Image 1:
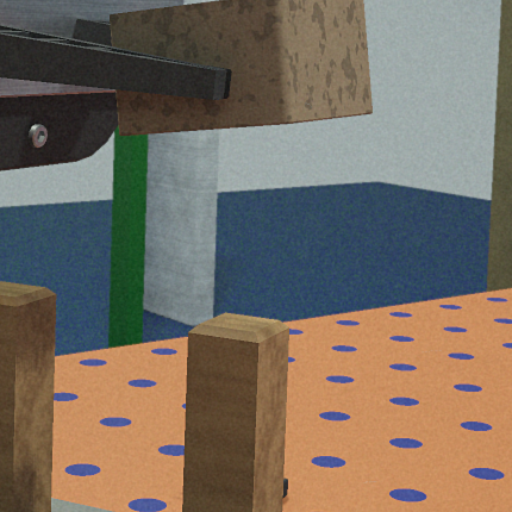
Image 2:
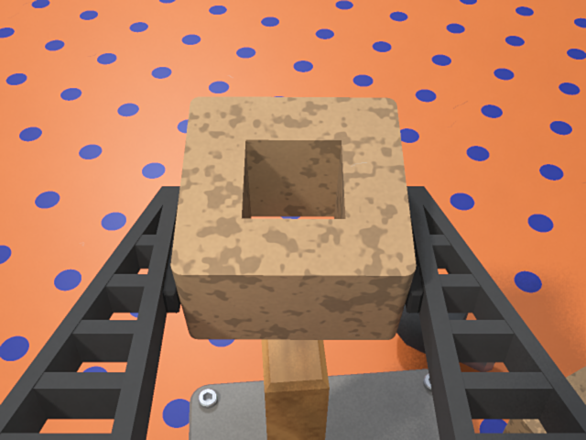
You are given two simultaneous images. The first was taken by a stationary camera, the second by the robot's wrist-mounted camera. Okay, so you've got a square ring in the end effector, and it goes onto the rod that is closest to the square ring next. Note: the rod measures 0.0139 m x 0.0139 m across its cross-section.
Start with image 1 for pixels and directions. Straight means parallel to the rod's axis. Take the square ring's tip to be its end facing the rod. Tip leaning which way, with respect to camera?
Toward the camera.

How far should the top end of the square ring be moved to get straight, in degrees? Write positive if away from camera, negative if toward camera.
-3°

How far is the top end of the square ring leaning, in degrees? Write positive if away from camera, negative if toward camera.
+3°

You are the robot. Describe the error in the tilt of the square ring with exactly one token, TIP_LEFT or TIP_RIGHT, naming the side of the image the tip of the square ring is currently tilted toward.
TIP_RIGHT

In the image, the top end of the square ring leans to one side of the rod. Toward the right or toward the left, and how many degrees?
Toward the left, 7°

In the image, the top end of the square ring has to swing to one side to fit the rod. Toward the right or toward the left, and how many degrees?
Toward the right, 7°
